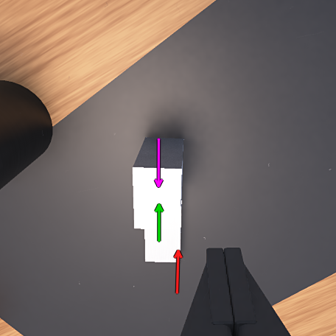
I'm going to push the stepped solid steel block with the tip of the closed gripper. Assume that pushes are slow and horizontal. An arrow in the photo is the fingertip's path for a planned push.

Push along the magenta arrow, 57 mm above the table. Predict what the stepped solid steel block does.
It slides along with almost no turn.
